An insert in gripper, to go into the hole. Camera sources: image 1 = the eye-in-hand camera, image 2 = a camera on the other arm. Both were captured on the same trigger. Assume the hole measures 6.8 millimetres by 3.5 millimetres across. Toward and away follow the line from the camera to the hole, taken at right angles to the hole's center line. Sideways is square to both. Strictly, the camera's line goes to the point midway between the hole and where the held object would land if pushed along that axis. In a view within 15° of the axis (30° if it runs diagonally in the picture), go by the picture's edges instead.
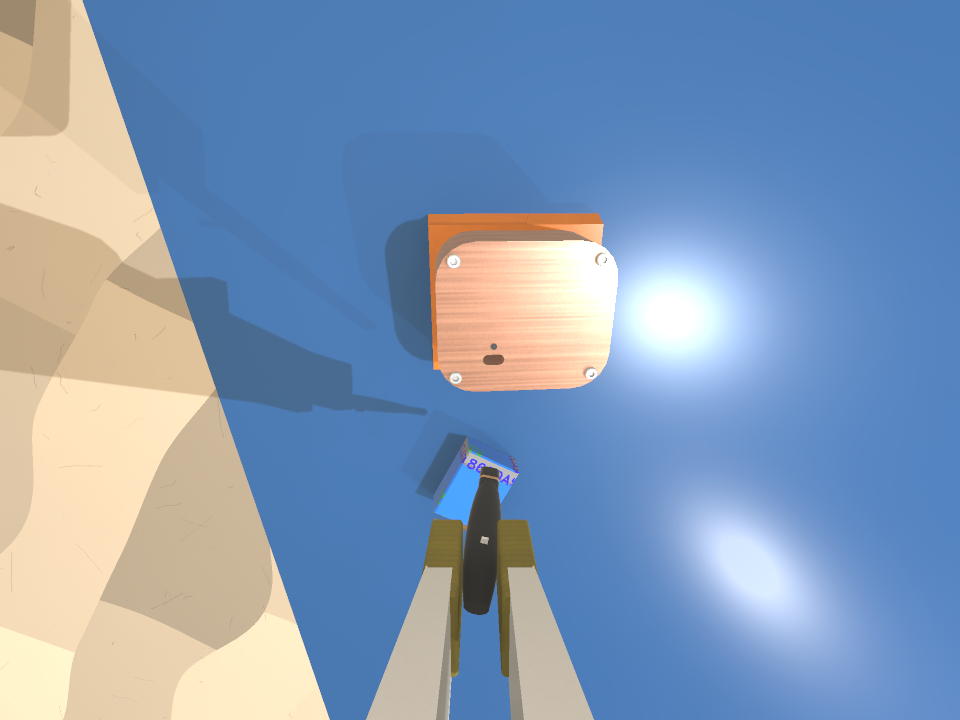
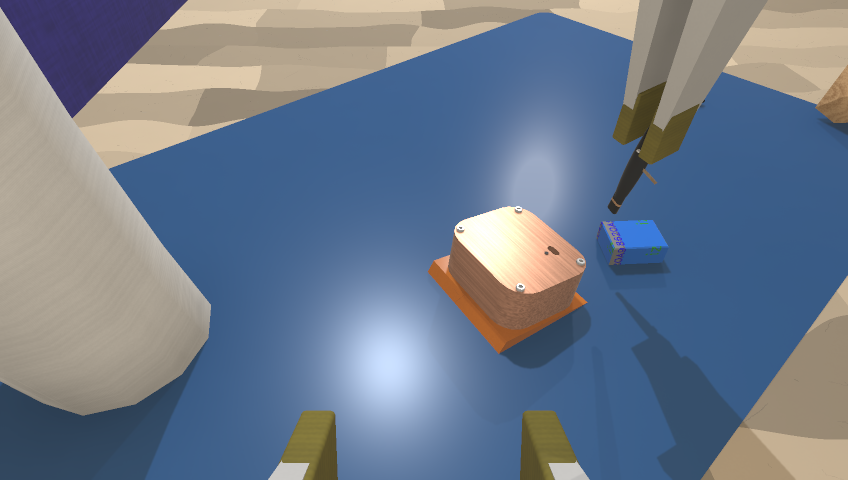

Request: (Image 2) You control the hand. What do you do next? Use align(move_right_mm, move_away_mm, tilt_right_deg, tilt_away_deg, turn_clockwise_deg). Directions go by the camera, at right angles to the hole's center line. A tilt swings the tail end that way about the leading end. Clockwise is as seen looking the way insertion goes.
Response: align(-18.4, -24.7, -4, 11, -11)
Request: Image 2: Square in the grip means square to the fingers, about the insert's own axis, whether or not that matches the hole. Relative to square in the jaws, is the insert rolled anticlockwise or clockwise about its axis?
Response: Clockwise
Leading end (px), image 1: [490, 470]
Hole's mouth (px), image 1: [493, 359]
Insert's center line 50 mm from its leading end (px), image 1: [477, 590]
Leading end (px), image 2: [612, 209]
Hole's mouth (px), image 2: [553, 250]
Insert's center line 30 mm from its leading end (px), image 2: [637, 163]
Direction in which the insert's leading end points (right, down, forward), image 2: [-0.09, 0.63, 0.77]
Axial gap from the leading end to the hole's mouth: 16.2 mm
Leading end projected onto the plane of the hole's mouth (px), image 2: [601, 235]
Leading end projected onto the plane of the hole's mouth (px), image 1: [485, 442]
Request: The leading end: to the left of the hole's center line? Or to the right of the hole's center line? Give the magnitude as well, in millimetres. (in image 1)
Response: Left, 8.8 mm
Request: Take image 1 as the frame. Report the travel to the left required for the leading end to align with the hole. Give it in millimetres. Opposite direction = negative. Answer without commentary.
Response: -8.8
